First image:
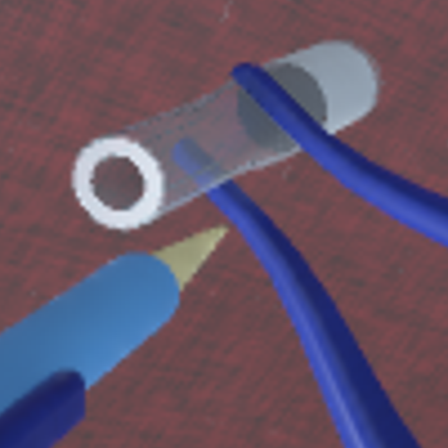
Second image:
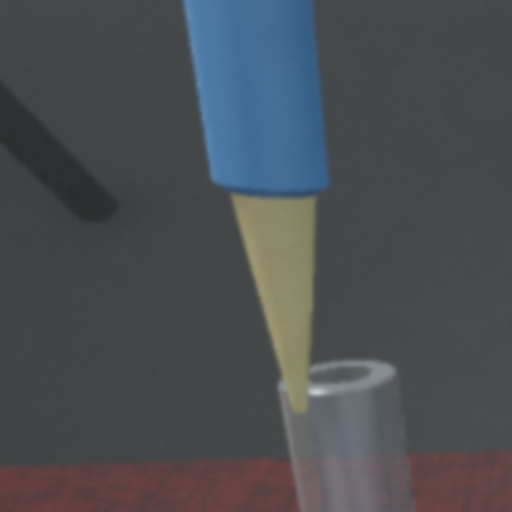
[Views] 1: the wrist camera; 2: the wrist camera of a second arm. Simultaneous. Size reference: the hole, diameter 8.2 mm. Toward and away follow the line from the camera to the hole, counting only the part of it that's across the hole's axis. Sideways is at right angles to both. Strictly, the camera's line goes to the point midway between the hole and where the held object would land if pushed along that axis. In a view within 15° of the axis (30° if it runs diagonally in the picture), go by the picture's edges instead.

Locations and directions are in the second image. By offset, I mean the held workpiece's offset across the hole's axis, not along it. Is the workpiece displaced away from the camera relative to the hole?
No

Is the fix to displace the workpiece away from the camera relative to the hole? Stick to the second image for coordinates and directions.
Yes

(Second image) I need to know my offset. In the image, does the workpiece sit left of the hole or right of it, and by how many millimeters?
Left of it, 4.7 mm

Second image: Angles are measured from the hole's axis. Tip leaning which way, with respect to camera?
Away from the camera.

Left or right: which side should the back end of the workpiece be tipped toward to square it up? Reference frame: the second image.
Left

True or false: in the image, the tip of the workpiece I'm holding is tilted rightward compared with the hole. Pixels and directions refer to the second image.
False
